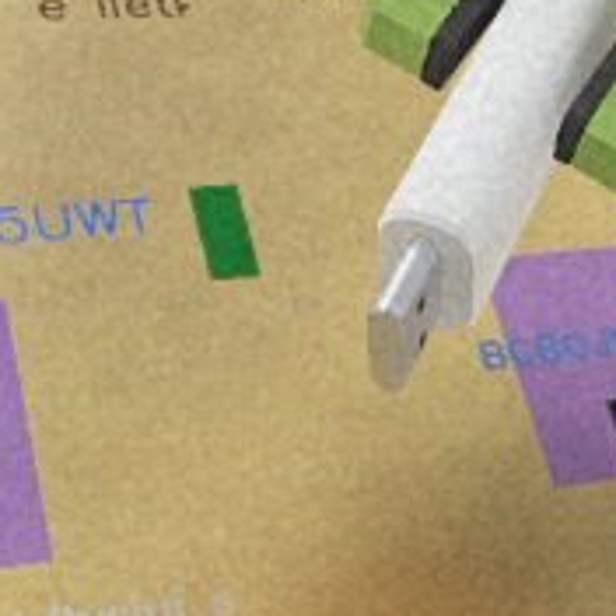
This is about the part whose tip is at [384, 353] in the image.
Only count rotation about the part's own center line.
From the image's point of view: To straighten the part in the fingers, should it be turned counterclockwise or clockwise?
Clockwise
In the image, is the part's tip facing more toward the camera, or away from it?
Toward
